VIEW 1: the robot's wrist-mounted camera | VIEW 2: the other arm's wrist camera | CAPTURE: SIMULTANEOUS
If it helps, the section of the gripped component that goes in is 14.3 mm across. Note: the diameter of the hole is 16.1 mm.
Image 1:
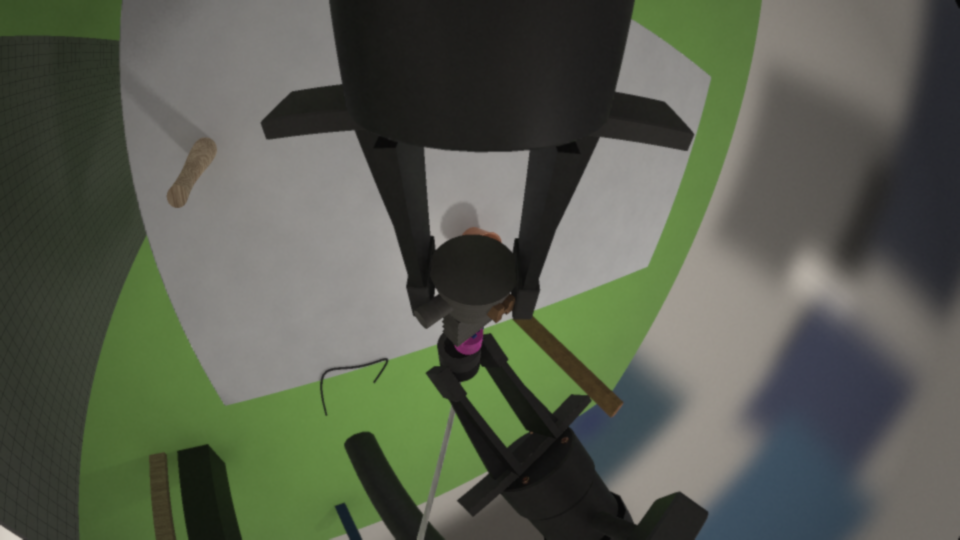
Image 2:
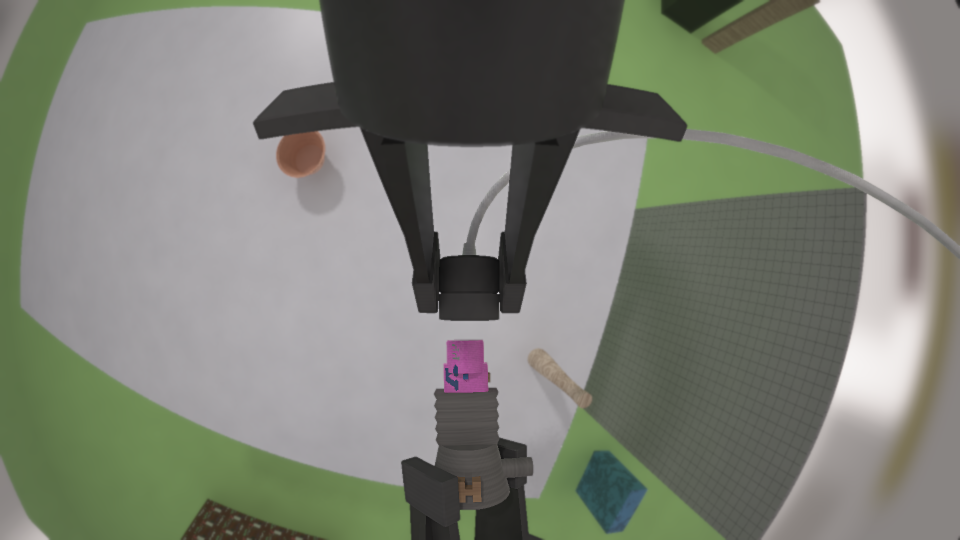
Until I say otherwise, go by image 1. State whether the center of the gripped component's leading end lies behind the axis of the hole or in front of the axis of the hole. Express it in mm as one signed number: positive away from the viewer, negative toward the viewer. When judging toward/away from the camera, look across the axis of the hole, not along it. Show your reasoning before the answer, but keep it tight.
Image 1: tip at (467, 342), hole at (459, 344)
Image 2: tip at (464, 340), hole at (469, 319)
Let g be the gap along the axis, d the offset away from image 1's camera, and s the offset to the right in image 1
s ≈ 4.5 mm
In image 1 it looks 1.2 mm out along the axis: 0.49 g + 0.87 d - 0.02 s = 1.2
In image 2 it looks 8.0 mm out along the axis: 1.0 g - 0.05 d + 0.04 s = 8.0
Solving: g = 7.7 mm, d = -2.8 mm
Answer: -2.8

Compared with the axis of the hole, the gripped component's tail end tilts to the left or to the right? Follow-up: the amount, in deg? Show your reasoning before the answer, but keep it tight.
Tip at (467, 342)
50 mm back along its center line: (472, 287)
If it were straight, that would be at (468, 279)
The difference has a component of 4.3 px to the right
At about 2.54 px/mm, that's 4.3 / 2.54 = 1.7 mm
Its tail end leans asin(1.7 / 50) = 2° that way, so its tip points to the left
Answer: right, 2°

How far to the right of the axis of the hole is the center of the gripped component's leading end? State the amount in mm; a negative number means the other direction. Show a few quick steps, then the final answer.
Tip at (467, 342), hole at (459, 344)
Gap along the axis ≈ 7.7 mm
Pushed straight in, it lands at (467, 349)
Its miss has a component of 8.5 px to the right
Scale that way ≈ 1.87 px/mm
Offset = 8.5 / 1.87 = 4.5 mm
Answer: 4.5

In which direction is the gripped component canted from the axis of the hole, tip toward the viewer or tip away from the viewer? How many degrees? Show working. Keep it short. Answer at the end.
If it were straight, the gripped component would be seen about 30° from end-on
It's seen about 25° from end-on
Its tail end leans 30 - 25 = 5° toward the viewer, so its tip points away from the viewer
Answer: away, 5°
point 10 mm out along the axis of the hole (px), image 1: (458, 335)
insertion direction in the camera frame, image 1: [-0.02, 0.66, 0.75]
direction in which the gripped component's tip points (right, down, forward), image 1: [-0.06, 0.60, 0.80]
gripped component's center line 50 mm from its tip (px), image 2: (468, 463)
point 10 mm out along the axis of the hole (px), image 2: (469, 344)
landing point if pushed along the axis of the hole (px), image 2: (464, 320)

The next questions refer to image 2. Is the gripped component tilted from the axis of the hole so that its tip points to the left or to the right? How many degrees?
left, 1°

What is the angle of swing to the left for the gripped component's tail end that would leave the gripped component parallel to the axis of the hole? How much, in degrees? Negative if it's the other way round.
1
